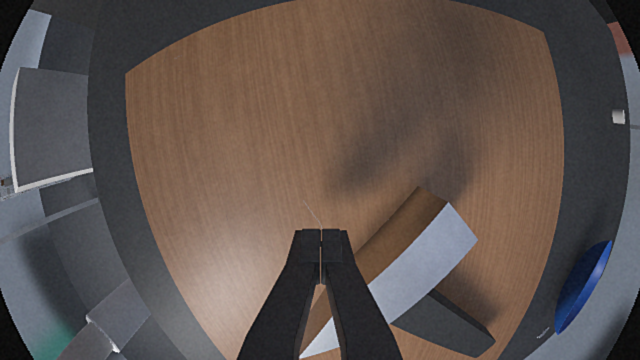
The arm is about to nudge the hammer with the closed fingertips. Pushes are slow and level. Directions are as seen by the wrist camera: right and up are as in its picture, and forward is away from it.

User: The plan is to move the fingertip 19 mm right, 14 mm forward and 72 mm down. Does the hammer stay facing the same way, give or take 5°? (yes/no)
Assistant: no

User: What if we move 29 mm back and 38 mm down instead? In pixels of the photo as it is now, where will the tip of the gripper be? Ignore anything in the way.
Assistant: (321, 354)

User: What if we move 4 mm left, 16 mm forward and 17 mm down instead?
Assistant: (312, 264)

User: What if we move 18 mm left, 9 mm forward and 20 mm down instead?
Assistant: (284, 273)

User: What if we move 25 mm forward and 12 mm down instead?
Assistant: (320, 248)
